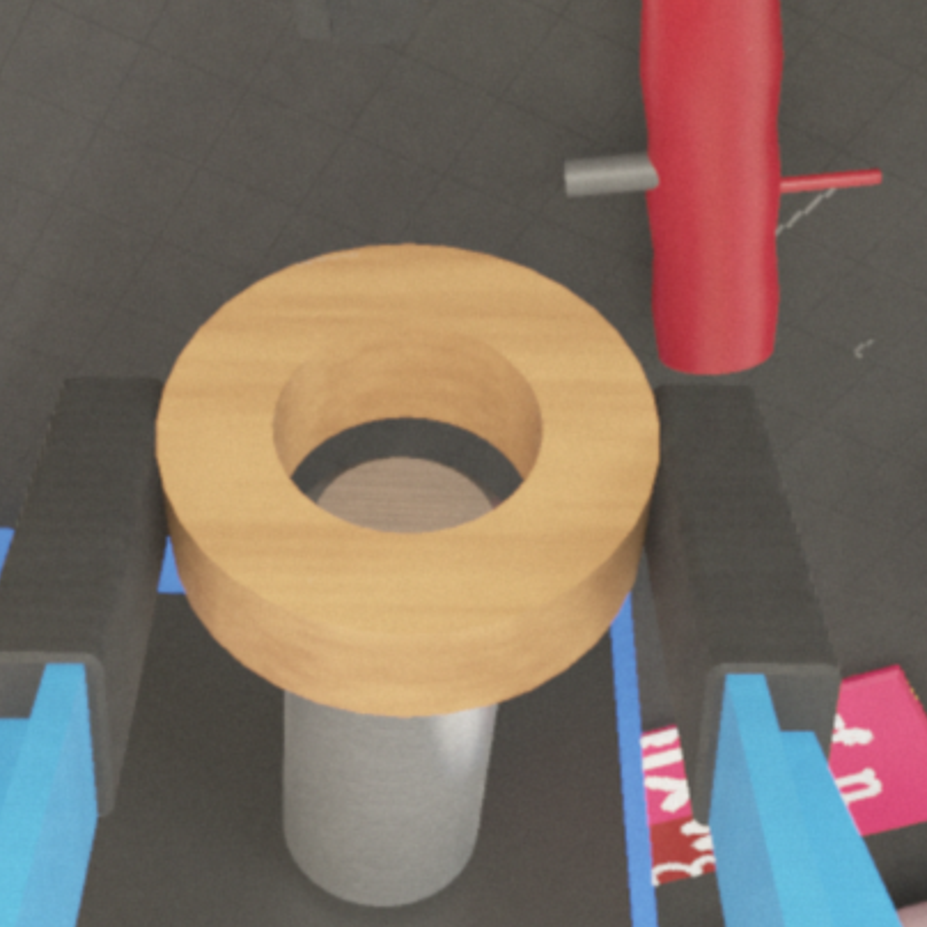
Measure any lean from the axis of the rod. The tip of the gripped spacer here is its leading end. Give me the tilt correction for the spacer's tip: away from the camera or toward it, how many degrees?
Toward the camera, 4°

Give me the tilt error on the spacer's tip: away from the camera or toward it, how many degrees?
Away from the camera, 4°

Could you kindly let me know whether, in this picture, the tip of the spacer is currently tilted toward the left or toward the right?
The tip is tilted toward the right.

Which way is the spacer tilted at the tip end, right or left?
Right

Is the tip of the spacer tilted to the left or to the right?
The tip is tilted to the right.
